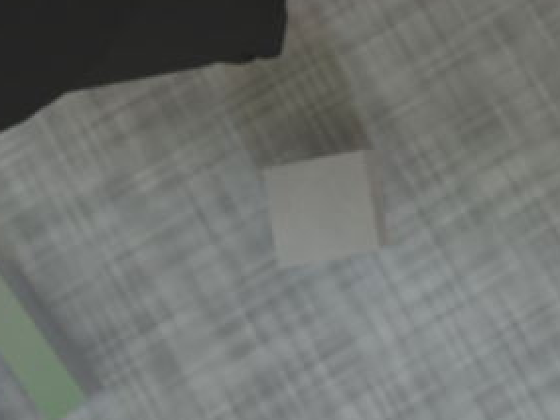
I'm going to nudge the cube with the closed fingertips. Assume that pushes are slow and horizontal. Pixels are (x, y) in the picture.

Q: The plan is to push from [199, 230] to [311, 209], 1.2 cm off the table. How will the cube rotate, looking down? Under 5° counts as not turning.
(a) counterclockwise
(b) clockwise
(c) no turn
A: c

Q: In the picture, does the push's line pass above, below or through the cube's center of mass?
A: Through it

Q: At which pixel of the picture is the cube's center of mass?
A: [329, 206]

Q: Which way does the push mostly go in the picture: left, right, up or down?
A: right
